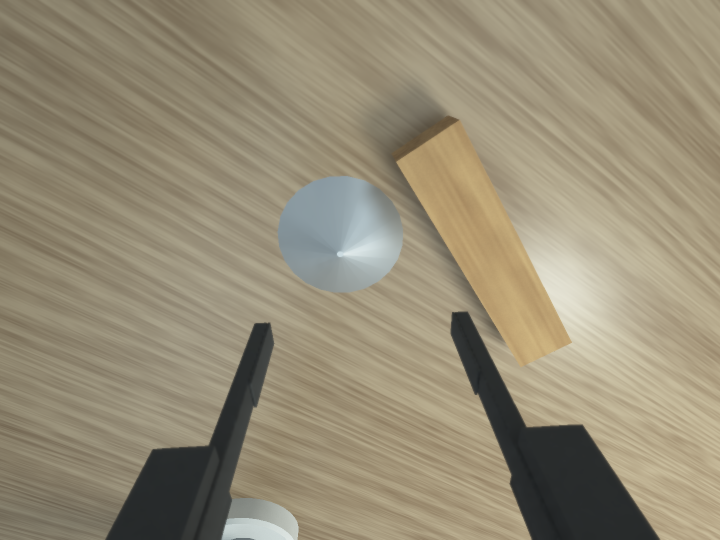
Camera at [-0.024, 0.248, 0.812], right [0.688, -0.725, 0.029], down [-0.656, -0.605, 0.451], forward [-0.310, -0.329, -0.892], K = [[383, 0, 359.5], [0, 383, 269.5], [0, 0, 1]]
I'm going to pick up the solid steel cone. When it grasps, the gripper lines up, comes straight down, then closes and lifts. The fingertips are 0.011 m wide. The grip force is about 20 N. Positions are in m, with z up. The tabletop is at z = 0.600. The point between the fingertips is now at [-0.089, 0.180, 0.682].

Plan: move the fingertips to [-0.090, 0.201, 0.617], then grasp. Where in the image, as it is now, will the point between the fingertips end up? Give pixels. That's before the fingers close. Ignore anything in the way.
[328, 239]

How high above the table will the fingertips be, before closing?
0.017 m

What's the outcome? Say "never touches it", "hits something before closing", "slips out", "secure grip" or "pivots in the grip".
slips out

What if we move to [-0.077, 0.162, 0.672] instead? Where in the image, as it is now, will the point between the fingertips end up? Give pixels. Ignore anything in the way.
[409, 322]

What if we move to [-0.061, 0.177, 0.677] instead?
[414, 284]
